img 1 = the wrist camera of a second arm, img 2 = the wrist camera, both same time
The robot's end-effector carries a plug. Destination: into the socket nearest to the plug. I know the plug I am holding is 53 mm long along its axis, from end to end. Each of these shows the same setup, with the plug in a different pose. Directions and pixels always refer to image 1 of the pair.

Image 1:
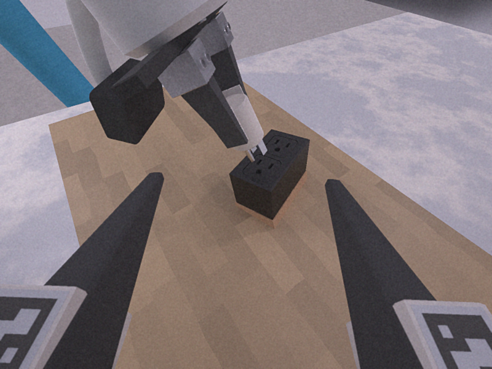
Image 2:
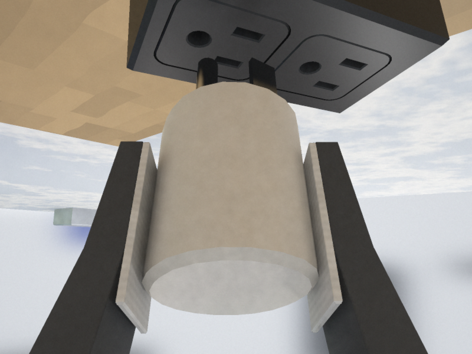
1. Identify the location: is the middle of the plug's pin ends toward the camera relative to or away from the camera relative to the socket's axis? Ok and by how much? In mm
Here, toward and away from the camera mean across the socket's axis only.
away, 3.0 mm

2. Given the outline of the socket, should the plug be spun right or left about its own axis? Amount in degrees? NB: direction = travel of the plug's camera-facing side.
right, 5°

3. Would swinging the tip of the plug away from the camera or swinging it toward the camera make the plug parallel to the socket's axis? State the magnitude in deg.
away, 1°

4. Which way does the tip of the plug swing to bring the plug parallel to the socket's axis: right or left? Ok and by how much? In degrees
left, 17°

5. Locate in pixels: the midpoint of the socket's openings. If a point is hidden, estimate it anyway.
[261, 167]

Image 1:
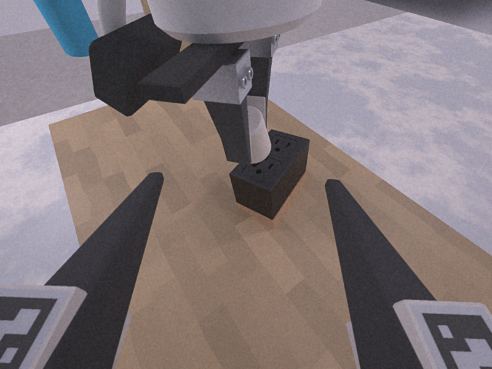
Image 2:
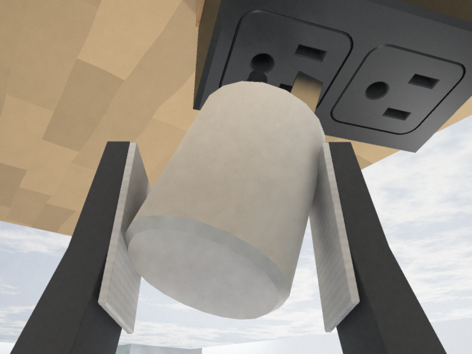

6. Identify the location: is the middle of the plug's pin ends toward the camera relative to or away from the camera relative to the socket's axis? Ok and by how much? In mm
toward, 1.2 mm

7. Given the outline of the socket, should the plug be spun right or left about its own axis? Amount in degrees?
right, 2°

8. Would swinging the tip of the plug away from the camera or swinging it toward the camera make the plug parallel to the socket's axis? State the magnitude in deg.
toward, 18°

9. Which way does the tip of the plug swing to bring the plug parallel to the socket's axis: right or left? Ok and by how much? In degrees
left, 9°

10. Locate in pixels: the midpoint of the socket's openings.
[261, 167]

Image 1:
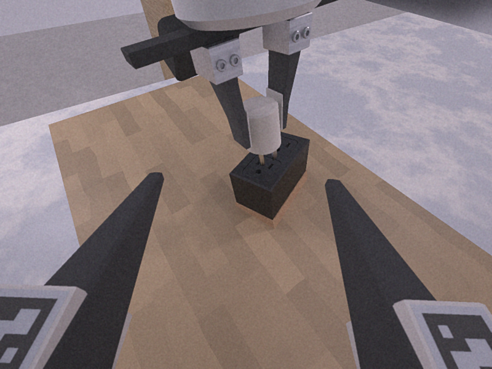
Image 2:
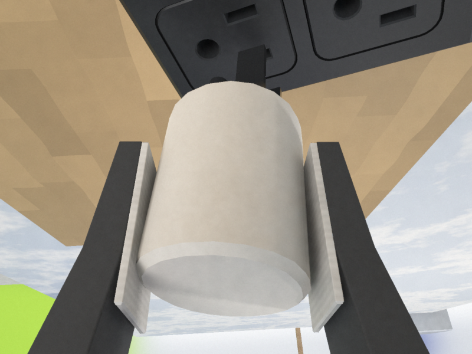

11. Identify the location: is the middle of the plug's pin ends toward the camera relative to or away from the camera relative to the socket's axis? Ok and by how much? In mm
toward, 0.9 mm

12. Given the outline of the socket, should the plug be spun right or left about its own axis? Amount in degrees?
left, 2°

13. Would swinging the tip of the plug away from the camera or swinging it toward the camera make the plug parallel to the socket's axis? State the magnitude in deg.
toward, 1°

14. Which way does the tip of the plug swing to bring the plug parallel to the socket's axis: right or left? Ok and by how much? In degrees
left, 4°

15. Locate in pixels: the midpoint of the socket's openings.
[261, 167]

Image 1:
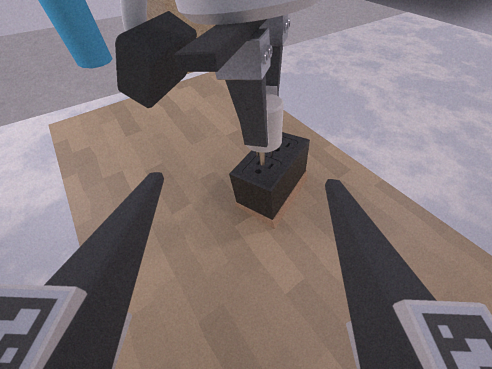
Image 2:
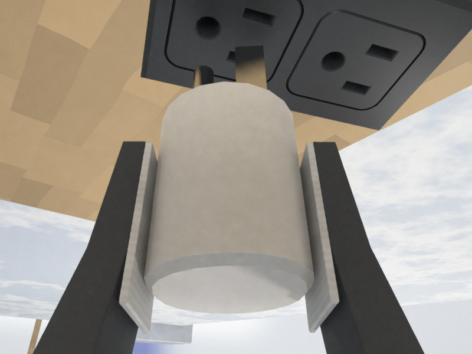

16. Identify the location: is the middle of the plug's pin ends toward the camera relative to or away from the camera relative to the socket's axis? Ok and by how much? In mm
toward, 1.4 mm

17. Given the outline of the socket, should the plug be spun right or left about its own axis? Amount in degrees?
left, 20°

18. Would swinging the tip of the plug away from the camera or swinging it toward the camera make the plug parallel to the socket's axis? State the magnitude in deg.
0°

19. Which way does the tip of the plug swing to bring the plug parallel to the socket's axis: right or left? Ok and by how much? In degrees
right, 2°

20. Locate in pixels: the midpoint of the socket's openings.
[261, 167]

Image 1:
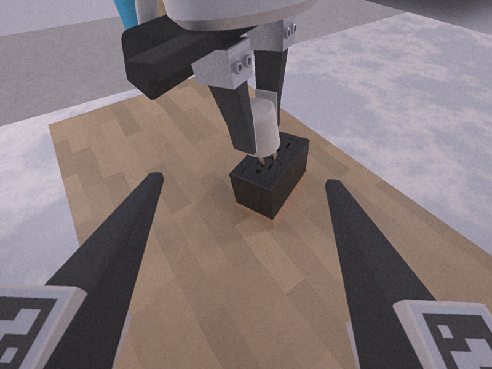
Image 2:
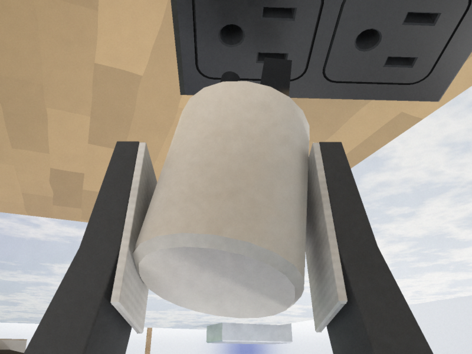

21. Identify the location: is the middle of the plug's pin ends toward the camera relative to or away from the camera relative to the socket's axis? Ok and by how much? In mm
toward, 2.9 mm

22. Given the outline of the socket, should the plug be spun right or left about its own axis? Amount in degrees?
left, 2°

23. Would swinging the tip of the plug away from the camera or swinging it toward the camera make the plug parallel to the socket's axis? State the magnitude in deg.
toward, 6°

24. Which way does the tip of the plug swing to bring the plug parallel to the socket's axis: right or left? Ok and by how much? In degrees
left, 7°

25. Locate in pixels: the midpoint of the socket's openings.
[261, 167]
